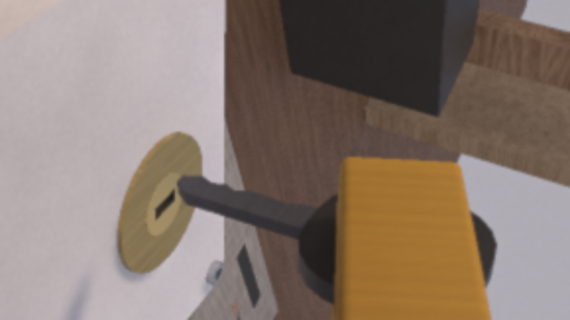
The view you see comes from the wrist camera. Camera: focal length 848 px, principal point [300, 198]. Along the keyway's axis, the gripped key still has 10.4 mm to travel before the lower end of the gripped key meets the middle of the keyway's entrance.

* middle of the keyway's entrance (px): [165, 204]
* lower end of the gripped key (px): [180, 184]
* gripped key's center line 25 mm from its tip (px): [320, 226]
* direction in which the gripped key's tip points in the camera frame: [-0.90, -0.27, 0.34]
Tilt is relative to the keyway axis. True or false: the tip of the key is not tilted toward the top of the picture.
True
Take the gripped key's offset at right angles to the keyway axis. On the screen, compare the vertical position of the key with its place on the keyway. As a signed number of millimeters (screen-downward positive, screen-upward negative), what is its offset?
-4.2 mm
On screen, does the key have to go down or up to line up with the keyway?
Down
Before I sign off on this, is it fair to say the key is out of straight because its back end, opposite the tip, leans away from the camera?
No
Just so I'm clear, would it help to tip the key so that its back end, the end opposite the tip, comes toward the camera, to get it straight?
No
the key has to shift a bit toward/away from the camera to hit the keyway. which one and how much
away, 18.8 mm
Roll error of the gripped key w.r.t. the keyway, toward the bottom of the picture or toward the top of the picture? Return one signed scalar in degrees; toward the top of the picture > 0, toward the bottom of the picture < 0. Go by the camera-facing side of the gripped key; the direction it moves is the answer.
4
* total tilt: 4°
